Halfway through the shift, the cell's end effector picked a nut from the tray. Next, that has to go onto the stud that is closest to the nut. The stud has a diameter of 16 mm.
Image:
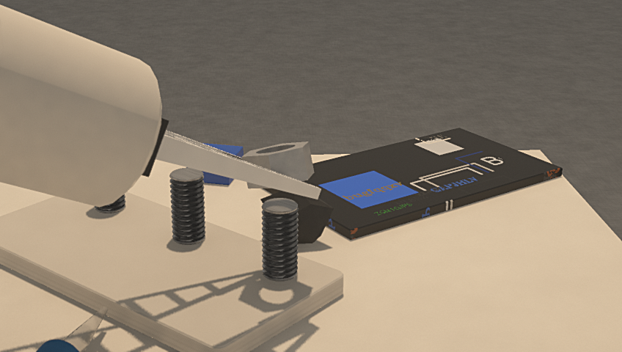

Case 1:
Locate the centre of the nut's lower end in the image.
(281,180)
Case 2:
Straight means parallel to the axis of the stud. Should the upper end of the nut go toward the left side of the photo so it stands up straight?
No
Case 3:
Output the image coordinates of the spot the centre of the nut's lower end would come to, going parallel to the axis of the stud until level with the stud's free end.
(281,210)
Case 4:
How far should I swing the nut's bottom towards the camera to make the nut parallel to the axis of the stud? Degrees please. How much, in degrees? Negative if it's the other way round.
-13
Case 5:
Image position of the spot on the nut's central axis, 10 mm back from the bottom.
(277,157)
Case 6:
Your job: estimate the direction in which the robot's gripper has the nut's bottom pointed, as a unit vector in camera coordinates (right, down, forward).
[0.18, 0.97, 0.16]
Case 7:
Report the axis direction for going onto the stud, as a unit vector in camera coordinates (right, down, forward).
[-0.01, 0.93, 0.37]
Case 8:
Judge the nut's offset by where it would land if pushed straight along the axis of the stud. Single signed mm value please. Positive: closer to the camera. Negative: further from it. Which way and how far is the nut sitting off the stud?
6
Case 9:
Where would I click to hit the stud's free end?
(280,204)
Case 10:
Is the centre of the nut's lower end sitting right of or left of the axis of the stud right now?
right
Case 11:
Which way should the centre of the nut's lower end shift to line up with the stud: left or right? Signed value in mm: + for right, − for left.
-1
